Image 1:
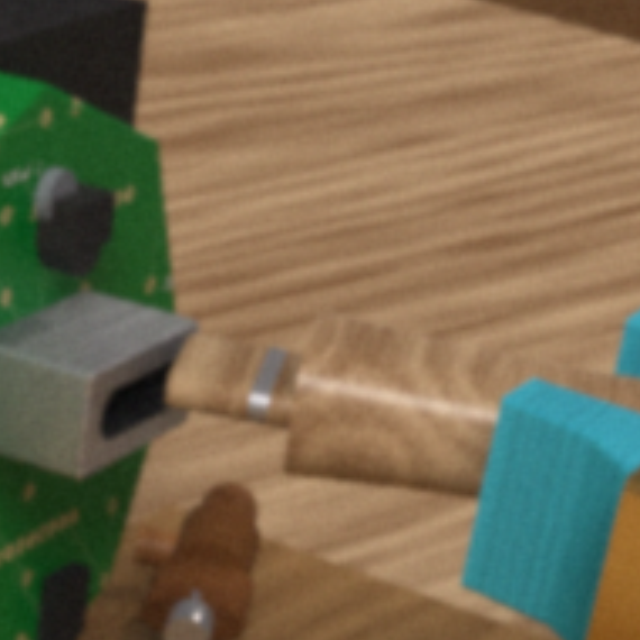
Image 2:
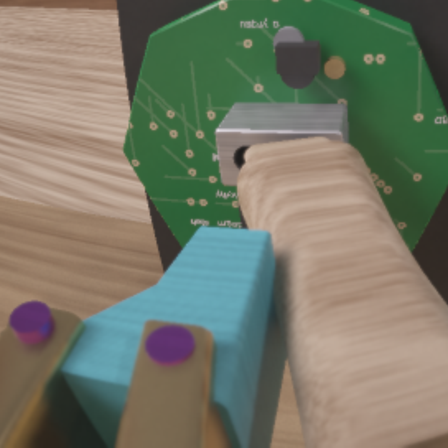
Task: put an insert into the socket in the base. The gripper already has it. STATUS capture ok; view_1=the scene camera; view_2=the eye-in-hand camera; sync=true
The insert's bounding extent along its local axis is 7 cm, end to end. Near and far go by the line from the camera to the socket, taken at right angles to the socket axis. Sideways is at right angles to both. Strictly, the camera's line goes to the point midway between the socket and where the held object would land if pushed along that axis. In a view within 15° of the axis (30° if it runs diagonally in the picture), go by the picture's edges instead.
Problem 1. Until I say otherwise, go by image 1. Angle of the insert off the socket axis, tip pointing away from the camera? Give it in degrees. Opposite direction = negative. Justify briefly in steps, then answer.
If it were straight, the insert would be seen about 65° from end-on
It's seen about 84° from end-on
Its back end leans 84 - 65 = 19° away from the camera, so its tip points toward the camera
Answer: -19
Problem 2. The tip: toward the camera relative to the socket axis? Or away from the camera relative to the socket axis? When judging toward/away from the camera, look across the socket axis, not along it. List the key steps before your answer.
Image 1: tip at [178, 368], socket at [142, 399]
Image 2: tip at [288, 150], socket at [279, 160]
Let g be the gap along the axis, d the offset away from image 1's camera, and s the offset downward in image 1
s ≈ -4.4 mm
In image 1 it looks 2.9 mm out along the axis: 0.9 g + 0.43 d = 2.9
In image 2 it looks 0.9 mm across the axis (right is positive): 1.0 d + 0.02 s = 0.9
Solving: g = 2.8 mm, d = 1.0 mm
Answer: Away
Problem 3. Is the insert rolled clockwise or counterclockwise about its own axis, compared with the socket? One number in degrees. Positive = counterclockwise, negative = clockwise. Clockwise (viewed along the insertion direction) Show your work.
Across its tip, its midline runs from [176, 385] to [181, 351]
Matched to the socket, that would run from [176, 385] to [181, 351]
So it's rolled about 0°
Answer: 0
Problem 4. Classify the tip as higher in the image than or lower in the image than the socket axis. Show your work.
Tip at [178, 368], socket at [142, 399]
Gap along the axis ≈ 2.8 mm
Pushed straight in, it lands at [156, 362]
Its miss has a component of 39.4 px up in the image
Scale that way ≈ 8.88 px/mm
Offset = 39.4 / 8.88 = 4.4 mm
Answer: Higher
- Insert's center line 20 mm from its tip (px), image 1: [356, 401]
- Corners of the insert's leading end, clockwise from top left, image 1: [192, 330], [187, 363], [164, 408], [169, 374]
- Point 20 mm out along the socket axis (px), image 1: [302, 446]
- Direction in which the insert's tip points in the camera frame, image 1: [-0.96, -0.18, 0.23]
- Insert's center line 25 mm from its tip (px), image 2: [317, 222]
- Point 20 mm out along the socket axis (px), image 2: [258, 215]
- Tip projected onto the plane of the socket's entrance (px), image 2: [290, 143]
